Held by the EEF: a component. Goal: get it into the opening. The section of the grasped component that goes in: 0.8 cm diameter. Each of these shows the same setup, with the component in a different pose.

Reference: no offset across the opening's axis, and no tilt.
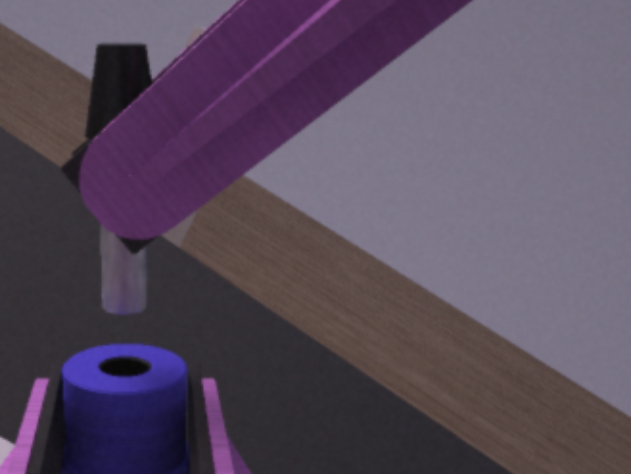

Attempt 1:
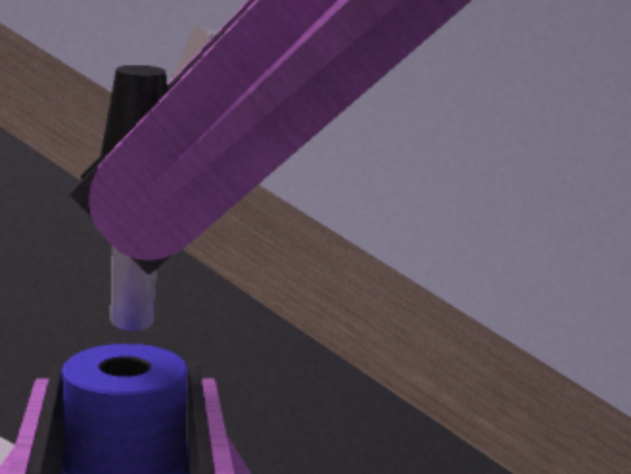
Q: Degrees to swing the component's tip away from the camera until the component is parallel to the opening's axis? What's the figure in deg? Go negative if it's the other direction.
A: -7

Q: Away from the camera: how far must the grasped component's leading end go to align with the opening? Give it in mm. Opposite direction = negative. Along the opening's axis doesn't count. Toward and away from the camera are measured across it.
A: -1.4

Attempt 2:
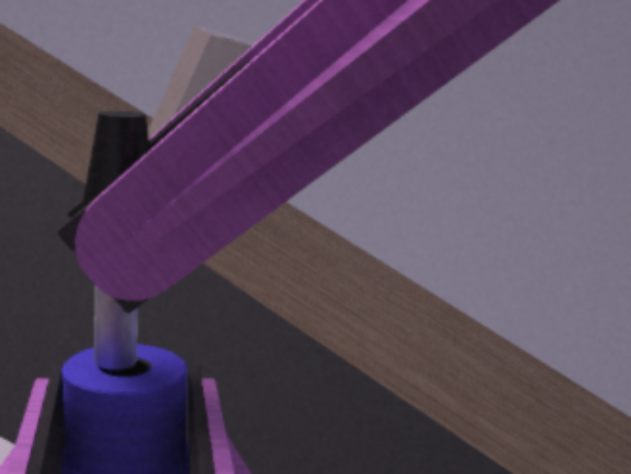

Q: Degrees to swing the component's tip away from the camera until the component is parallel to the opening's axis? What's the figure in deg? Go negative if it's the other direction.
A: 0

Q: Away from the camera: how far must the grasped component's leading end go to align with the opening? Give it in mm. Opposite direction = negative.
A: +0.1

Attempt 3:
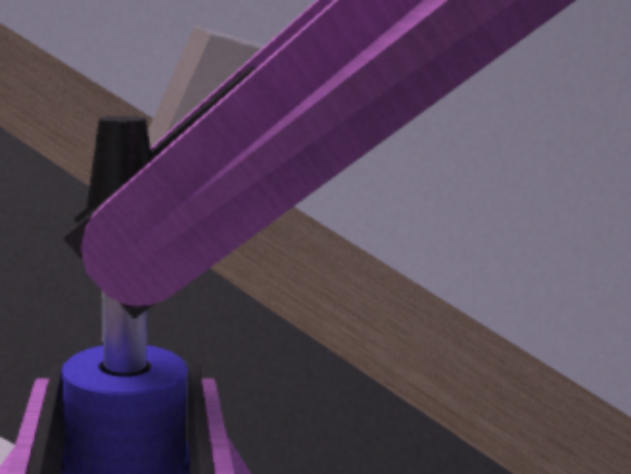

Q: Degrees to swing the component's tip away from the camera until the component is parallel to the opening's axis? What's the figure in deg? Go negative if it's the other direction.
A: 0

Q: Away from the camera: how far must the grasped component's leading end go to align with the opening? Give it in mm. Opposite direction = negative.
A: -0.1

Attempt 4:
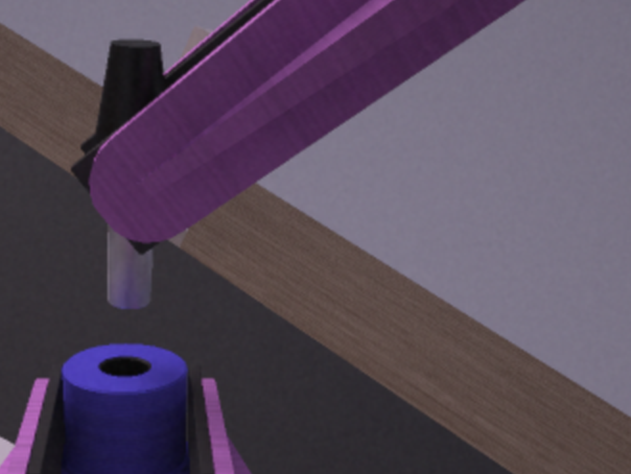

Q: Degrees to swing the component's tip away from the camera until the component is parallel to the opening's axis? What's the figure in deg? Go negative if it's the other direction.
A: -6

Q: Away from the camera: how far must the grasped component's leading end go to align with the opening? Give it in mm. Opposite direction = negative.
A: -2.3

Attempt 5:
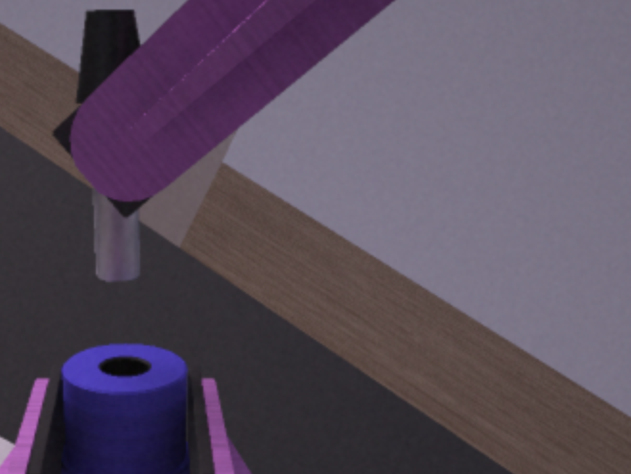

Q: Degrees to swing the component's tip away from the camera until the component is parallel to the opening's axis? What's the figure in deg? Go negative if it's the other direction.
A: +2

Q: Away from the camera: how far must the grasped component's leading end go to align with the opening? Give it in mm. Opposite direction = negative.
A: -3.3

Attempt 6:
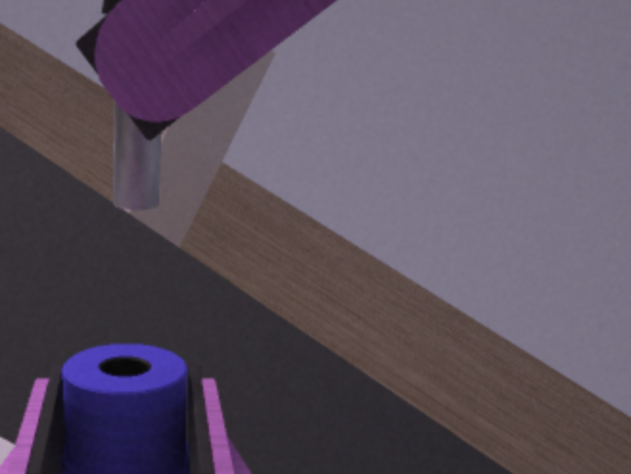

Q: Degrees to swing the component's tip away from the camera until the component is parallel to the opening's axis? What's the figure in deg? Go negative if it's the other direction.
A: 0

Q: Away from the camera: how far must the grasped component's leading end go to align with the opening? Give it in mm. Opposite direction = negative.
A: -0.7

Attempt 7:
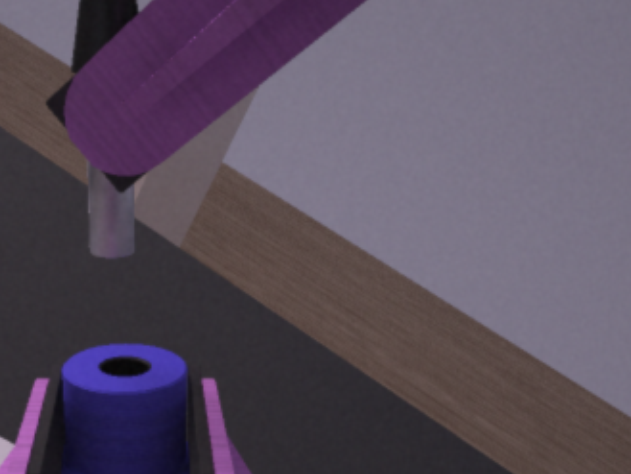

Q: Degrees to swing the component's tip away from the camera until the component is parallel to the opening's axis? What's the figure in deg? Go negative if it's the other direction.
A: 0

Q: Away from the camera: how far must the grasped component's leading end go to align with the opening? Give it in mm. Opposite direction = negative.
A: -1.2
